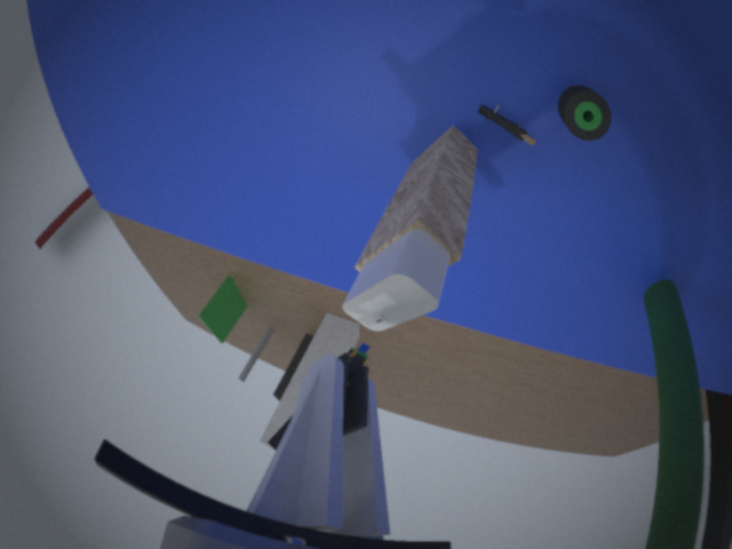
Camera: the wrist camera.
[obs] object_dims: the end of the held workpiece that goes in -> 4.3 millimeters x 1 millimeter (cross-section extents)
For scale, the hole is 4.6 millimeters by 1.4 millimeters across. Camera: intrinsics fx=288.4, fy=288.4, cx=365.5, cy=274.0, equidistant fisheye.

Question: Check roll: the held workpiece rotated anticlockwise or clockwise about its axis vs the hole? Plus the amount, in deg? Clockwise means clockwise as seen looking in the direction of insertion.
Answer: Can't tell exactly from this view: somewhere between 82° clockwise and 28° clockwise. I'd look again from closer, or from another side.

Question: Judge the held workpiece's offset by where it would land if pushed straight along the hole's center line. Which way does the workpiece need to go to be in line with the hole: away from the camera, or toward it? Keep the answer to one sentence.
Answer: It needs to go toward the camera.

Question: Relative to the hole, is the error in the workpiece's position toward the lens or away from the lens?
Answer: Away from the lens

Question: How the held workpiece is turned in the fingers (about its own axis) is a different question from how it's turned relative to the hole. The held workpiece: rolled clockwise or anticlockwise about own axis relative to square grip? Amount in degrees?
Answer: Unclear from this view: somewhere between 52° clockwise and 3° anticlockwise. I'd look again from closer, or from another side.

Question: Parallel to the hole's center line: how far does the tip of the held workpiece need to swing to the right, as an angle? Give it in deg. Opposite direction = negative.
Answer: -15

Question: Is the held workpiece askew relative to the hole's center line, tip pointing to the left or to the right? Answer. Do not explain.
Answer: right

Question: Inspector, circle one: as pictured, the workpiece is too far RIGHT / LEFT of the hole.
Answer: Left

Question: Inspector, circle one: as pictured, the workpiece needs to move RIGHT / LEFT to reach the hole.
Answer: Right

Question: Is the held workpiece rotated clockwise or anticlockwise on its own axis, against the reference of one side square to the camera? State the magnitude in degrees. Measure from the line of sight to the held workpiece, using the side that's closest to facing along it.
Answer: Unclear from this view: probably between 21° anticlockwise and 76° anticlockwise. A closer look or another angle would help.

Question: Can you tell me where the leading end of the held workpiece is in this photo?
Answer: (366, 344)

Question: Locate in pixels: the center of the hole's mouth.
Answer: (379, 320)

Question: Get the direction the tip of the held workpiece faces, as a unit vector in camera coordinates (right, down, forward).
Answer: [0.59, -0.64, 0.49]

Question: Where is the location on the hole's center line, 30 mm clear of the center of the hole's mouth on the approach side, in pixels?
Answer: (354, 379)

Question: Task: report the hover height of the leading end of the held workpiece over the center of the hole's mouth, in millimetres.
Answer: 12.5

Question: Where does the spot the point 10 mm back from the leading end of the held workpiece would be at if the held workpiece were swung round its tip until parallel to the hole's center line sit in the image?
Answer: (358, 364)

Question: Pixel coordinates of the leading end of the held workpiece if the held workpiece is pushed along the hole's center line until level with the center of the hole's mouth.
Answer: (376, 321)

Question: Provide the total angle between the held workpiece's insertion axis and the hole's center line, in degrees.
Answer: 15
